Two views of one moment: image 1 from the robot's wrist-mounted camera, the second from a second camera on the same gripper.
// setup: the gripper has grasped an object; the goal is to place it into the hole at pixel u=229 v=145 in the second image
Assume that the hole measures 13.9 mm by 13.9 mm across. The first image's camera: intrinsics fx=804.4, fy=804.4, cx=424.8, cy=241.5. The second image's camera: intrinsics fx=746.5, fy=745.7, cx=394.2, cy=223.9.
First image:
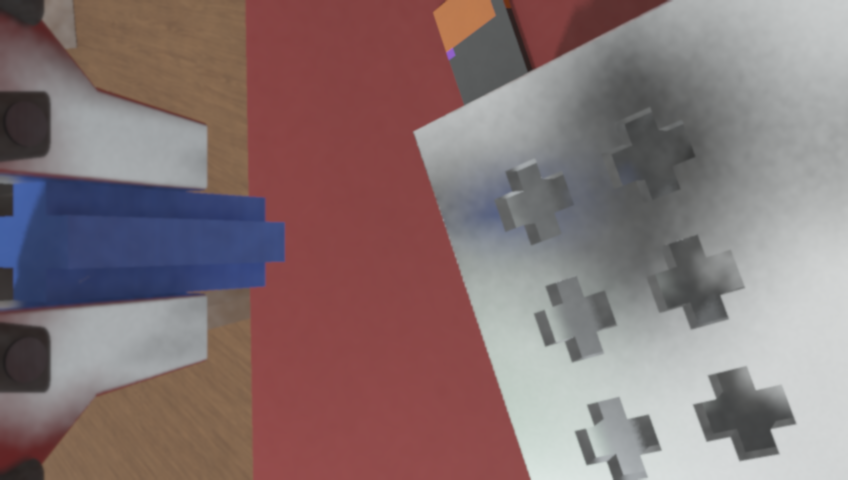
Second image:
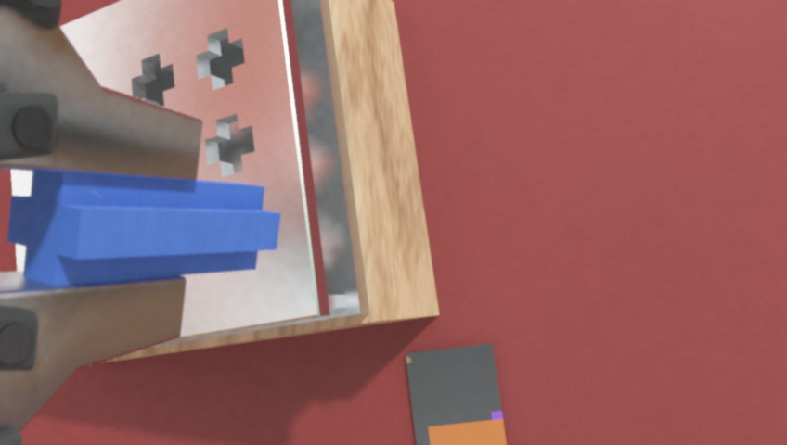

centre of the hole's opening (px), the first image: [574, 319]
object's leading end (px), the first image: [250, 242]
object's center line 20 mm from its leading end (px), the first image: [148, 242]
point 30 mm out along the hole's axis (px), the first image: [491, 354]
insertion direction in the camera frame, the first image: [0.54, -0.08, 0.84]
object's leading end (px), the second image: [246, 225]
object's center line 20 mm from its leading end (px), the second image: [152, 225]
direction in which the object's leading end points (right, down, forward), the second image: [0.50, 0.00, 0.87]
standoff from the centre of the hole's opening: 37.5 mm
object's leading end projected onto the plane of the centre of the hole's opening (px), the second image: [356, 238]
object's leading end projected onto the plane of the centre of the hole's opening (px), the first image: [389, 225]
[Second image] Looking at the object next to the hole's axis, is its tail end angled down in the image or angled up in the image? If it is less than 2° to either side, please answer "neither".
down
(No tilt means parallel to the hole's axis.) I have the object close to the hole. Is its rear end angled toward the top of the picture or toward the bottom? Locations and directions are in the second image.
Bottom
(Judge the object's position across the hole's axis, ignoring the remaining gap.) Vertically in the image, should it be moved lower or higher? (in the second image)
Higher
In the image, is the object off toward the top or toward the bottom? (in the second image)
Bottom
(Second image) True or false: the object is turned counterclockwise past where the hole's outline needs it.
False
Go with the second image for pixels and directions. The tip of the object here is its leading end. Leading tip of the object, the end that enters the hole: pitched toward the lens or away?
Toward the lens
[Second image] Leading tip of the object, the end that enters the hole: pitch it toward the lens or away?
Away
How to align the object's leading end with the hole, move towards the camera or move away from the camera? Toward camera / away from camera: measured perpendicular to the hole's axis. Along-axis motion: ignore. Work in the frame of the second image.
away
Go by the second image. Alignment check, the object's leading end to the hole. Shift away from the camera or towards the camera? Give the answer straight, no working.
away
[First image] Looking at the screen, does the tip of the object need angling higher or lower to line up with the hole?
Higher
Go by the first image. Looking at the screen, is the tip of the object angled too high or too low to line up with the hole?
Too low
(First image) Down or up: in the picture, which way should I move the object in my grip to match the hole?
down
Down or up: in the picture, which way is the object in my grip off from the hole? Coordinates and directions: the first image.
up
